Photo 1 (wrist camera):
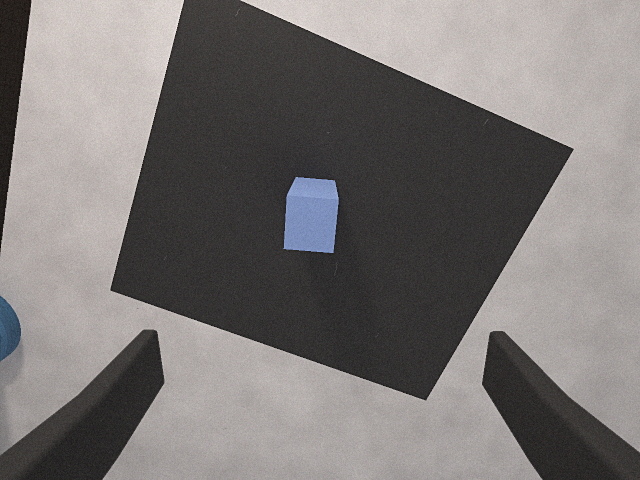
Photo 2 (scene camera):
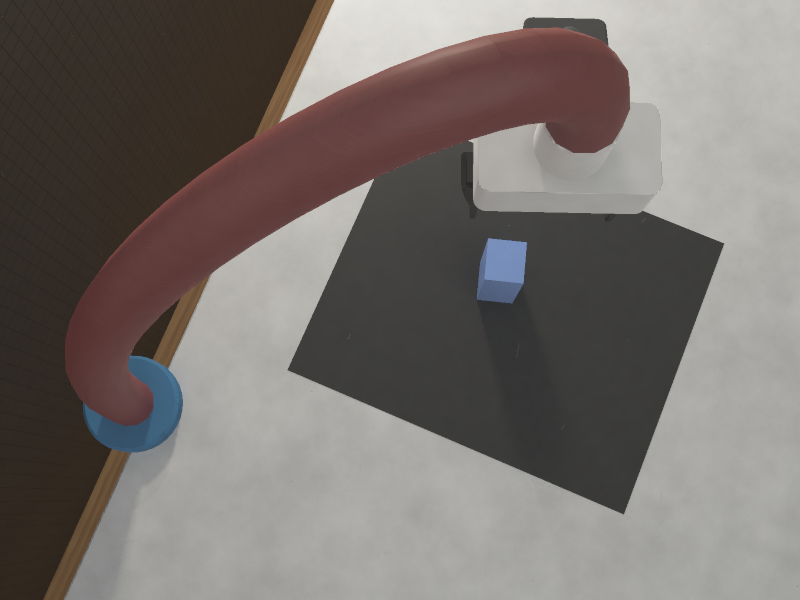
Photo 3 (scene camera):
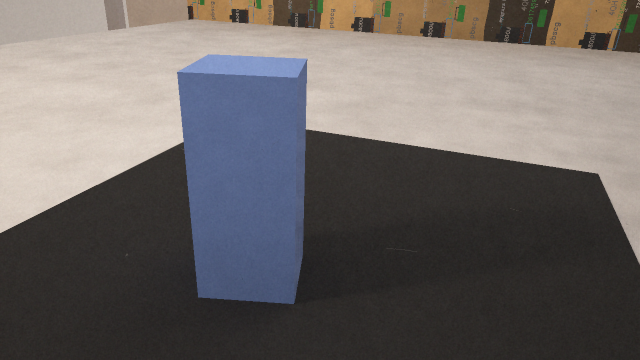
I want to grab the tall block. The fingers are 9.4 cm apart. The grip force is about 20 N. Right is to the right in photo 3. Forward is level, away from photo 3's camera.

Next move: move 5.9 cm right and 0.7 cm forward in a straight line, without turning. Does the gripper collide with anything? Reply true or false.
false
